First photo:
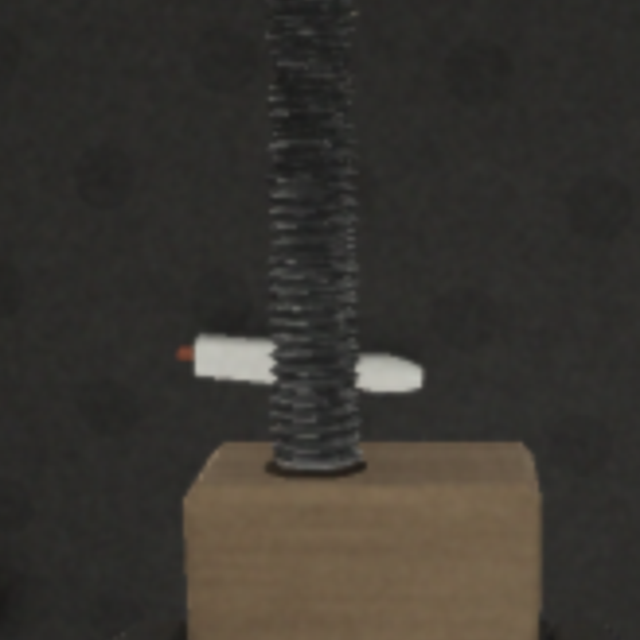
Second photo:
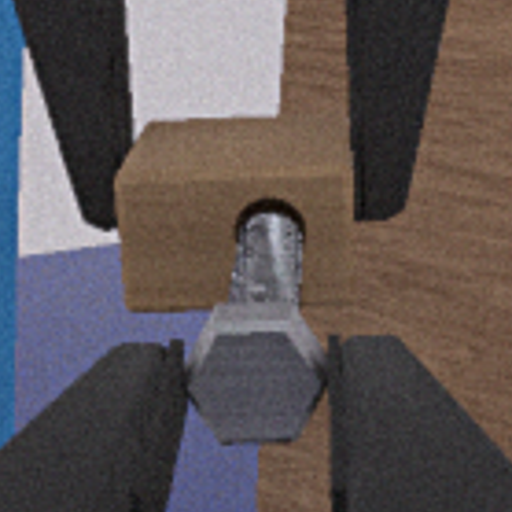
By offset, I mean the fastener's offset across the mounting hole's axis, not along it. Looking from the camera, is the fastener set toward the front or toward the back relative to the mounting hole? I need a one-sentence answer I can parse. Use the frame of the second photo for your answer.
It is set toward the back.
